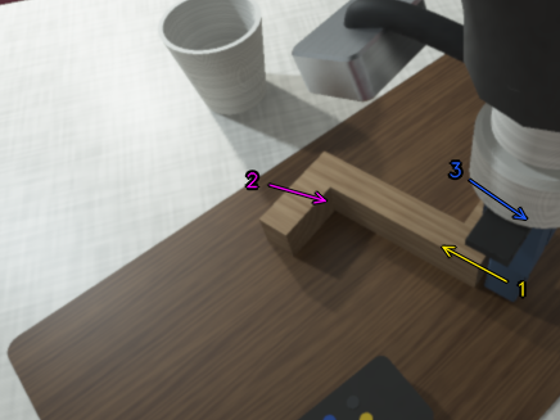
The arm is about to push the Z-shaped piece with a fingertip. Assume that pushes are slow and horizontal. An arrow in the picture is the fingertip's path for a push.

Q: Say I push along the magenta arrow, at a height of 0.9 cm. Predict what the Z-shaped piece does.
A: It slides along with almost no turn.
